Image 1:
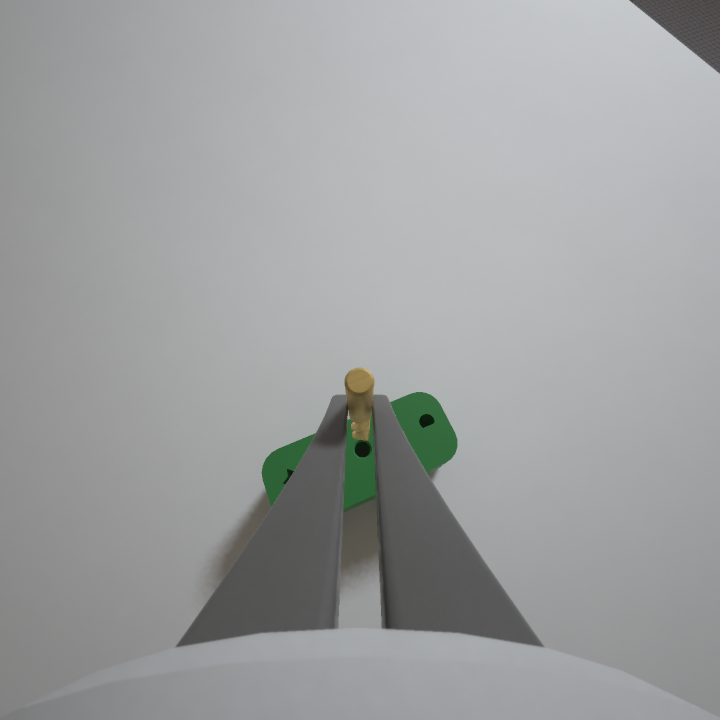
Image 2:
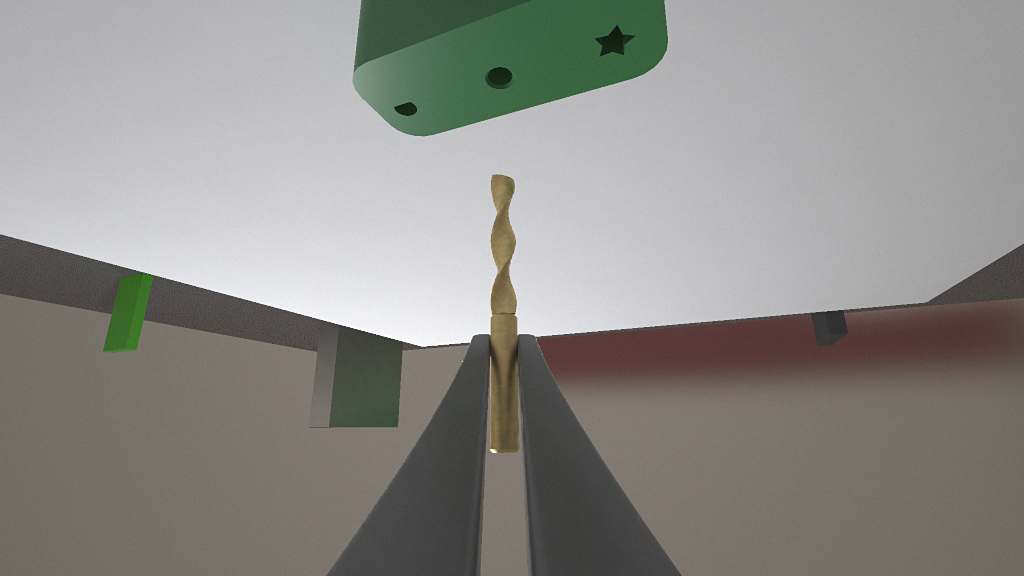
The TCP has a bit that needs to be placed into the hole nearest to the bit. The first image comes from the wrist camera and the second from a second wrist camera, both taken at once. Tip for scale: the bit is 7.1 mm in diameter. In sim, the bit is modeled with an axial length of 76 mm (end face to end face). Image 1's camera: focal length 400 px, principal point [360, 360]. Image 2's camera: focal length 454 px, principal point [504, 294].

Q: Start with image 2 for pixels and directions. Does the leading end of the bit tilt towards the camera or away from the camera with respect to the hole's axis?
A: away
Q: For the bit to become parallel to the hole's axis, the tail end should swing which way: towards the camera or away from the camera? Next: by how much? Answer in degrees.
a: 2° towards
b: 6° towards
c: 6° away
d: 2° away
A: d
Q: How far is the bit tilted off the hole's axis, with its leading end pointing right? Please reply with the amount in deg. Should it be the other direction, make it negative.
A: 0
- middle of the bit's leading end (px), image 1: [360, 435]
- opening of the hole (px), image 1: [362, 449]
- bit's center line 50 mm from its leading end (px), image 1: [360, 406]
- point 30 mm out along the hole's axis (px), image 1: [362, 436]
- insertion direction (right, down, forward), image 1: [0.00, 0.38, 0.92]
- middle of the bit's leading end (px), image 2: [502, 178]
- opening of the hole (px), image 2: [500, 78]
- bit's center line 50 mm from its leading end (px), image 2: [504, 346]
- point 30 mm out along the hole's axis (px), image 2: [500, 161]
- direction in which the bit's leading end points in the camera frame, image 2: [-0.01, -0.95, 0.32]
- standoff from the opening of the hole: 35.8 mm
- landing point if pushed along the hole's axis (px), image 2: [502, 77]
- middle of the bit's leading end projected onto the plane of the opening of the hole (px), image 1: [360, 450]
